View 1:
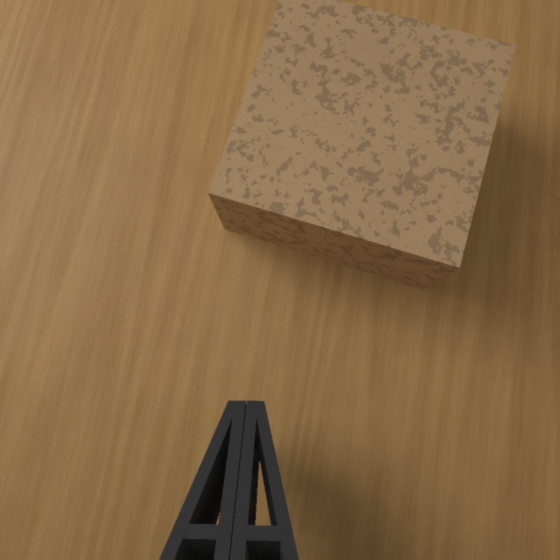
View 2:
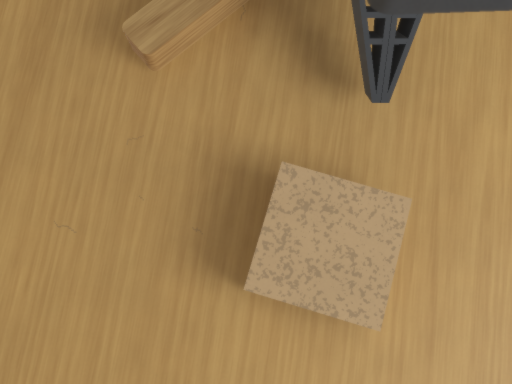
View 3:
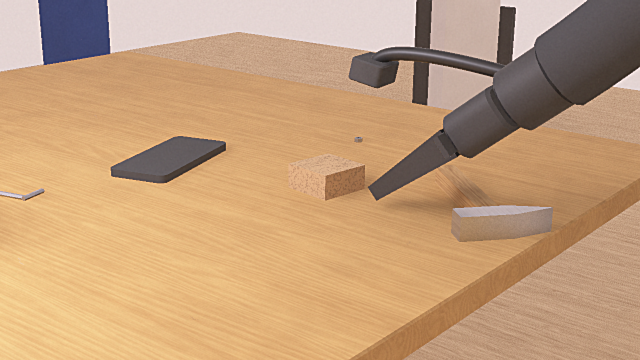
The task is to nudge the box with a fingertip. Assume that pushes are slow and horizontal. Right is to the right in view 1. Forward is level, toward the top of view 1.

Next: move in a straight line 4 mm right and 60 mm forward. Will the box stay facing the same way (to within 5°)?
No.

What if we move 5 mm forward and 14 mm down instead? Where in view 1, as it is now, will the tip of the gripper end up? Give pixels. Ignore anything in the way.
(253, 398)

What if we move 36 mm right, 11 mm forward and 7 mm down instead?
(390, 375)

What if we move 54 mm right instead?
(475, 422)

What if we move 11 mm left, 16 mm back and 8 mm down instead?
(206, 483)

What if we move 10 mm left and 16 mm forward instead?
(210, 355)
